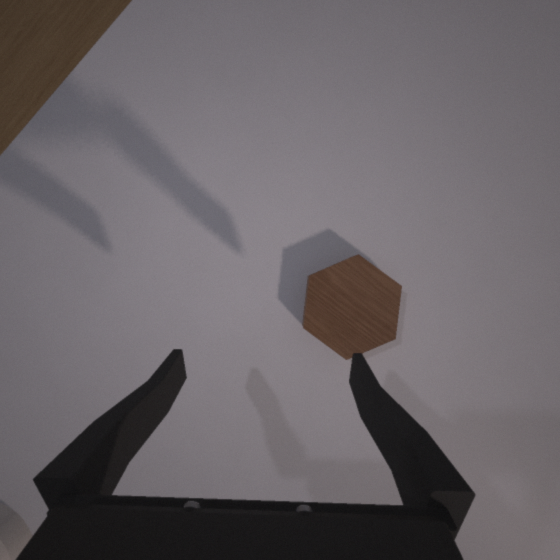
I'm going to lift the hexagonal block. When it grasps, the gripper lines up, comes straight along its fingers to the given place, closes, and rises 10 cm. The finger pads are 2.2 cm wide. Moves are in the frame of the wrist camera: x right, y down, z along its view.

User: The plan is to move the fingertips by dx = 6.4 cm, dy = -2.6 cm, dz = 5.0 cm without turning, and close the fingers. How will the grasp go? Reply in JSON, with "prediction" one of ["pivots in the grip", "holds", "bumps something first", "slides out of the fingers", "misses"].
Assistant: {"prediction": "holds"}
